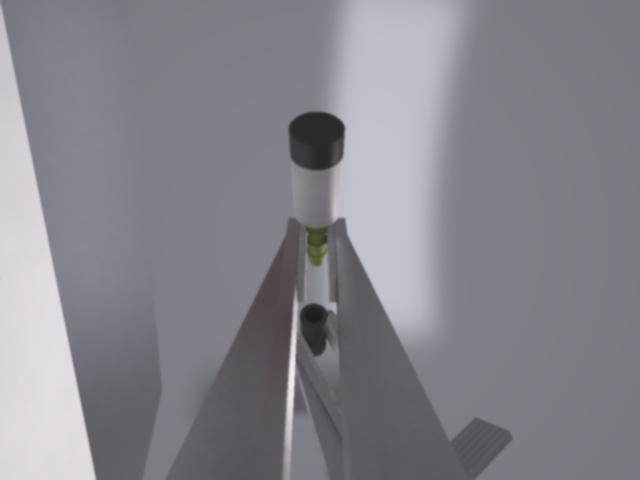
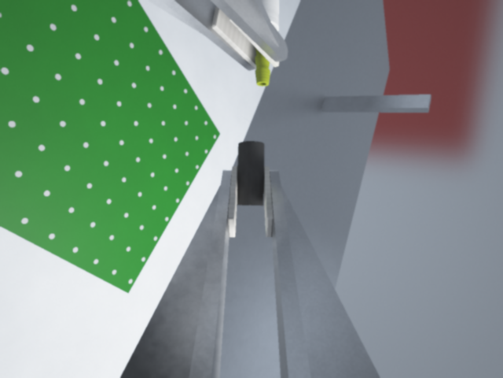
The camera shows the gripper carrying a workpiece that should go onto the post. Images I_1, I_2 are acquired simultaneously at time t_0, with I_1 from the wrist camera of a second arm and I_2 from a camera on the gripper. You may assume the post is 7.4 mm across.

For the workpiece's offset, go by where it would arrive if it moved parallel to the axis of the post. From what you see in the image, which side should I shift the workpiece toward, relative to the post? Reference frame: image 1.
The right
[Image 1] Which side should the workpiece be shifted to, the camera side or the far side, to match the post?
The far side, 7 mm.
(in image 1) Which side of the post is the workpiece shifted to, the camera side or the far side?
The camera side, 7 mm.
